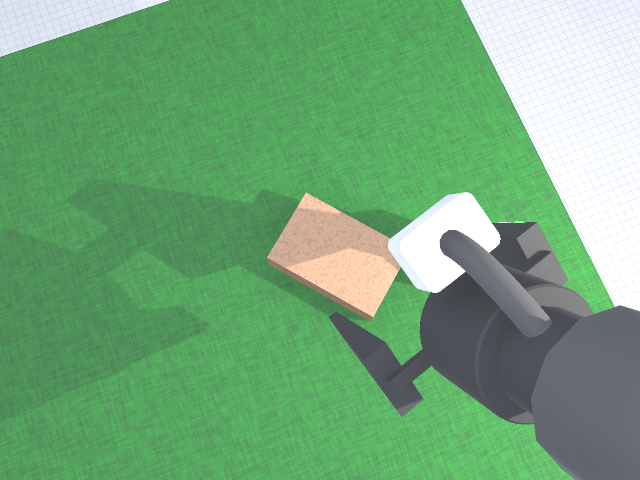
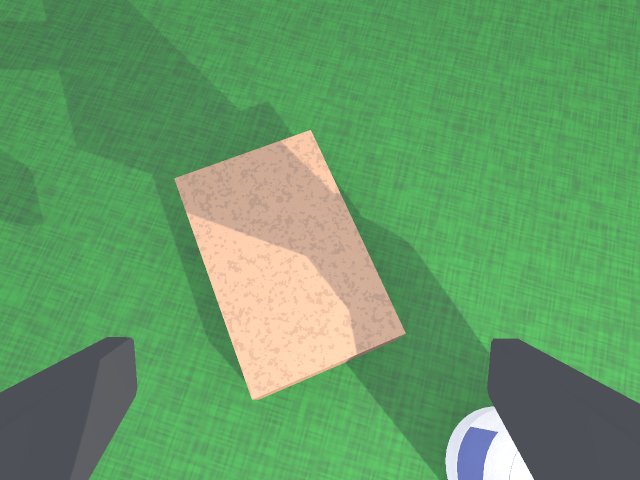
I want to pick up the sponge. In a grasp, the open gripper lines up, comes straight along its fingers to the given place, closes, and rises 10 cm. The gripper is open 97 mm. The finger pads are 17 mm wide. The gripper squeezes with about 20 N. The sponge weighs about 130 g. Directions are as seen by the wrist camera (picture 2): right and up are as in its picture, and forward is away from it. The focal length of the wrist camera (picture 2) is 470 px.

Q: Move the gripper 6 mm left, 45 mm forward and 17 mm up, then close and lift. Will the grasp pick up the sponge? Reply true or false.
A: false

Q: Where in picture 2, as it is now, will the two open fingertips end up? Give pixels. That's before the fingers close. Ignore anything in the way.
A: (166, 286) and (428, 287)

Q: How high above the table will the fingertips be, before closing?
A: 37 mm
